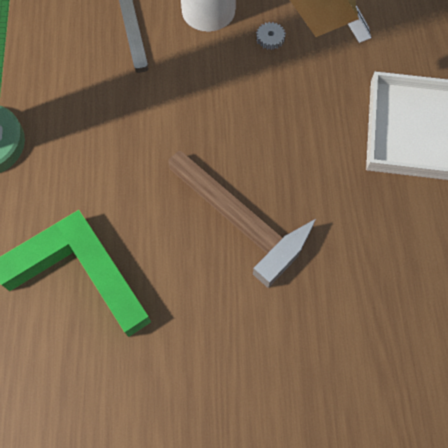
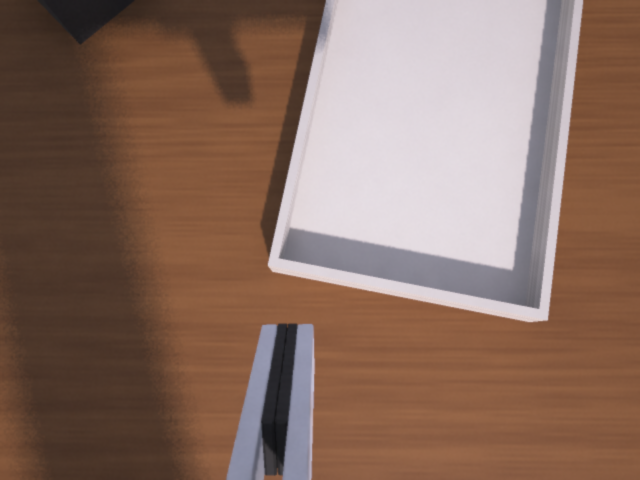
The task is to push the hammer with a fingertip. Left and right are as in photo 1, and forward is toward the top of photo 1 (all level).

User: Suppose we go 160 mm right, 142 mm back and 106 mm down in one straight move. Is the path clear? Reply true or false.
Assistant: false
